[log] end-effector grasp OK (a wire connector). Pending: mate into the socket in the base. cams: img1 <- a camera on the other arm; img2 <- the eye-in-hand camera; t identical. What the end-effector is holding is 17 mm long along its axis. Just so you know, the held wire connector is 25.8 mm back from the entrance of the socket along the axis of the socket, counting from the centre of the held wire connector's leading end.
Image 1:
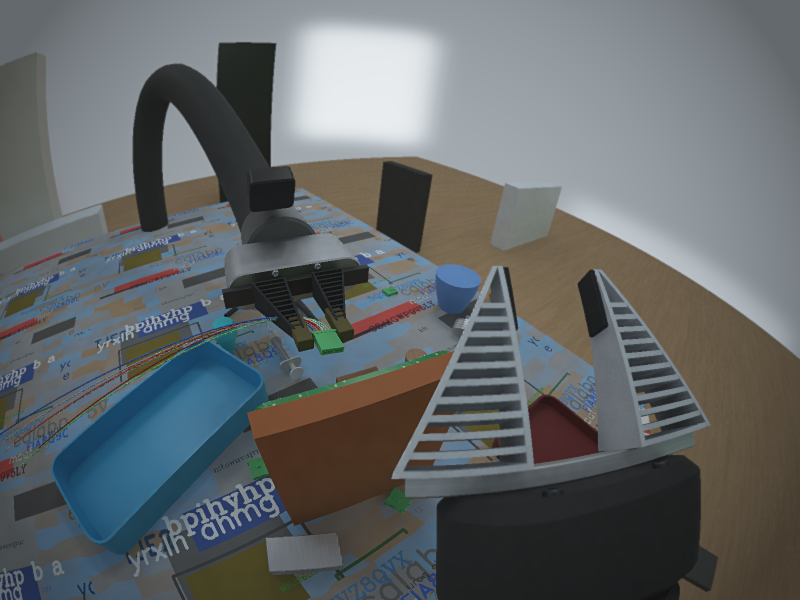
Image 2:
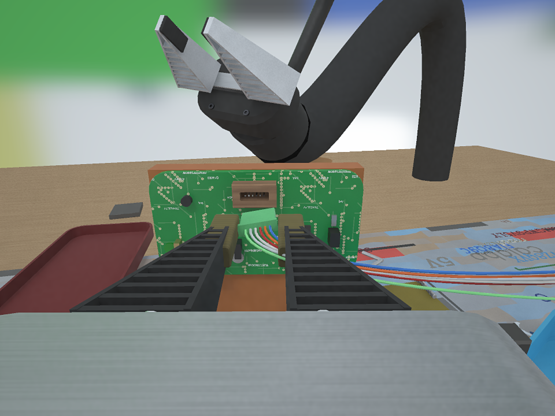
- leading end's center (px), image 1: x=332, y=351
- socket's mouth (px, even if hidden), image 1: x=355, y=379
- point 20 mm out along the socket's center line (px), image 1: x=342, y=355
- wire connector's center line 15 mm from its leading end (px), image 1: x=324, y=335
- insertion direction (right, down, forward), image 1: [0.49, 0.54, -0.69]
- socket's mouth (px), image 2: x=254, y=196
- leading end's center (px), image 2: x=259, y=214
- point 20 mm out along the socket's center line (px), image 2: x=251, y=209
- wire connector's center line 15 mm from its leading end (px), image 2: x=257, y=226
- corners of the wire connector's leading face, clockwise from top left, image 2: x=242, y=212, x=274, y=207, x=276, y=216, x=243, y=221
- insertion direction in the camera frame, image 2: [-0.01, -0.35, 0.94]
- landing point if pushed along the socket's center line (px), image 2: x=261, y=196
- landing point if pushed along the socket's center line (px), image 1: x=349, y=381
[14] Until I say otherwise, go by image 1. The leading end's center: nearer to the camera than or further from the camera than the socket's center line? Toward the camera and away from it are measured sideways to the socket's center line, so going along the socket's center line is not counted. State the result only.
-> nearer
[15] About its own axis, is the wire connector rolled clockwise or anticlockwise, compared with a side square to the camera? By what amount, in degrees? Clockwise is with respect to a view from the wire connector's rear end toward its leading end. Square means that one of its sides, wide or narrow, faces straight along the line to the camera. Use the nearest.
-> anticlockwise, 29°
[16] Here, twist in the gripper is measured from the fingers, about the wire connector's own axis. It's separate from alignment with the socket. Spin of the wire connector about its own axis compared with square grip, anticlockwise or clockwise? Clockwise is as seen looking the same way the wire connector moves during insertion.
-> anticlockwise
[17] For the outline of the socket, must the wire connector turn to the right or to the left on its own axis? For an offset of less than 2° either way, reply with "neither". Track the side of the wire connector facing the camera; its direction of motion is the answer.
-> left
